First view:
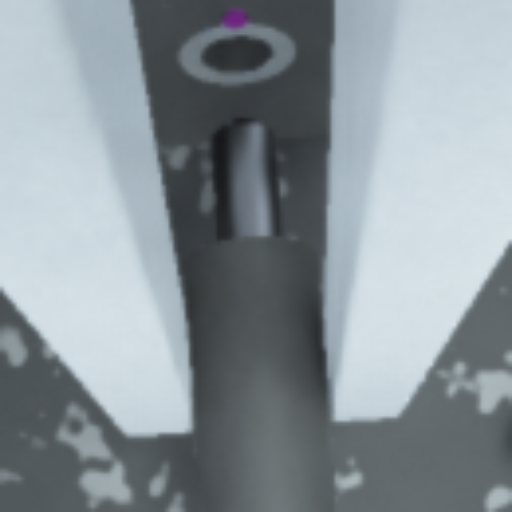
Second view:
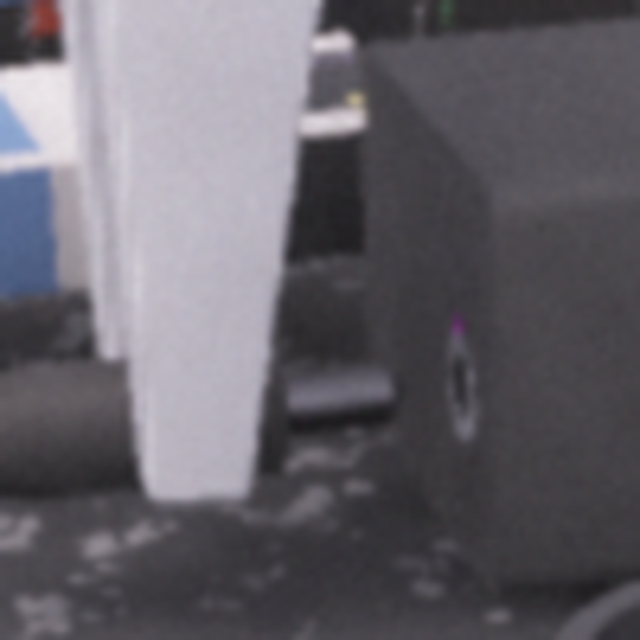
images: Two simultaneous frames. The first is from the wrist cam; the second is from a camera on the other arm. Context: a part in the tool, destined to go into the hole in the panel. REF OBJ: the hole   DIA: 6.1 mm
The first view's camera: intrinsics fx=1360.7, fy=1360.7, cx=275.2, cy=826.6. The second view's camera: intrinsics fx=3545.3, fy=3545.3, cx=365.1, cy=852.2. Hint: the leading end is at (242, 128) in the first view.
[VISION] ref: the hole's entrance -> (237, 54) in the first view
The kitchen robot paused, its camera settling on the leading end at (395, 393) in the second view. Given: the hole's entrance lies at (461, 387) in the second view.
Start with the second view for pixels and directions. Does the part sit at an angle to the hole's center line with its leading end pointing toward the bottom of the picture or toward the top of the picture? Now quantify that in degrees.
0°
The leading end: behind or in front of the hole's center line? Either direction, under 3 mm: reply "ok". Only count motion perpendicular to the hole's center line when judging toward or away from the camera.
ok
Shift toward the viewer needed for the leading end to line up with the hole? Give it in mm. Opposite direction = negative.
0.0
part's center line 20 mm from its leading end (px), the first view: (258, 371)
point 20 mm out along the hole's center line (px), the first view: (253, 298)
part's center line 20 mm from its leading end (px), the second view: (173, 418)
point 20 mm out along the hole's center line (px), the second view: (241, 412)
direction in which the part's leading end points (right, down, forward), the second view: [0.97, -0.14, 0.19]
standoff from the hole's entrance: 6.1 mm
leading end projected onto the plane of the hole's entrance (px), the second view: (461, 385)
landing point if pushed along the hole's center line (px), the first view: (237, 53)
